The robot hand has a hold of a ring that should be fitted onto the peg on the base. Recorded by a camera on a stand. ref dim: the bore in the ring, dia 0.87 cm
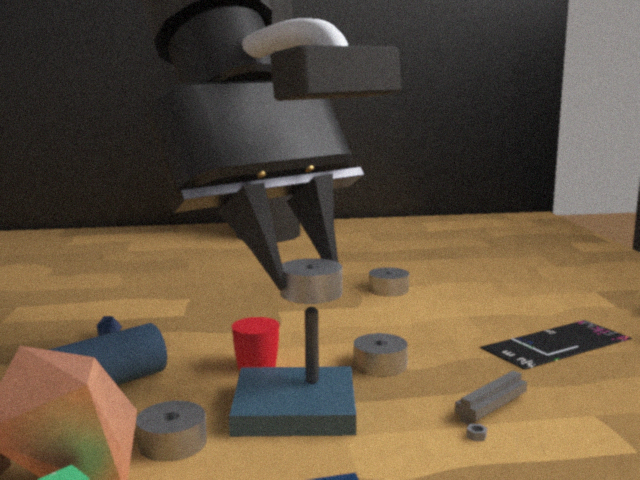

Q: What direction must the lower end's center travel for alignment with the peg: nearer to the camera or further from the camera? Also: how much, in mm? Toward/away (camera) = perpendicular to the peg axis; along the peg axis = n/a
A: Nearer, 0.1 mm
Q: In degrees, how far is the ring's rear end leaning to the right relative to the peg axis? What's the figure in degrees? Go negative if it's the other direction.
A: 0.0
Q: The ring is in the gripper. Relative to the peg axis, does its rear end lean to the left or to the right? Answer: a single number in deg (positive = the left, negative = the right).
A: 0.0
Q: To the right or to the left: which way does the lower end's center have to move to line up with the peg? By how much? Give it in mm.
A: Right, 0.1 mm
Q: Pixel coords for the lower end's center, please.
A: (311, 293)
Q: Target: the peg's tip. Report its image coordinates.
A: (311, 307)
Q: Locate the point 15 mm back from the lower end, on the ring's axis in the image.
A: (310, 268)
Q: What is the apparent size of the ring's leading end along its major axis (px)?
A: 62 px
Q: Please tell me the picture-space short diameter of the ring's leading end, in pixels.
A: 20 px
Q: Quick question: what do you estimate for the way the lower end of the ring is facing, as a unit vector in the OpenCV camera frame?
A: [0.01, 0.97, 0.24]
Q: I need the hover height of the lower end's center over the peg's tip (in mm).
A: 8.3 mm
